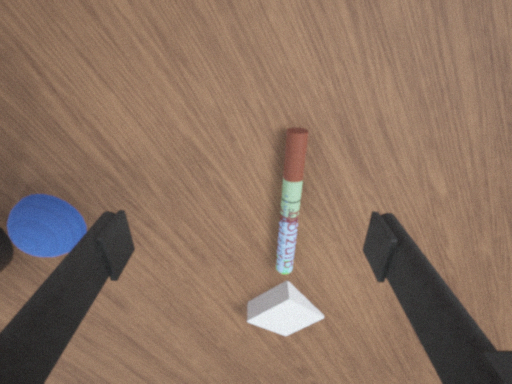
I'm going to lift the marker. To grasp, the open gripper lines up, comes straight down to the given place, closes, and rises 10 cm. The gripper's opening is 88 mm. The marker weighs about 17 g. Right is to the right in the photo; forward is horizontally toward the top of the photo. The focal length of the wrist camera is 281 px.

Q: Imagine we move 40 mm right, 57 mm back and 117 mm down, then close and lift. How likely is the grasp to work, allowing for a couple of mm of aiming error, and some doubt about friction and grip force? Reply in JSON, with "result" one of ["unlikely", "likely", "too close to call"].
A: {"result": "too close to call"}

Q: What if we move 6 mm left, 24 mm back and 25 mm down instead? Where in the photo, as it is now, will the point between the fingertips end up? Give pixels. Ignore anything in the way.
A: (237, 238)

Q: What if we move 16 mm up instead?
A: (247, 261)
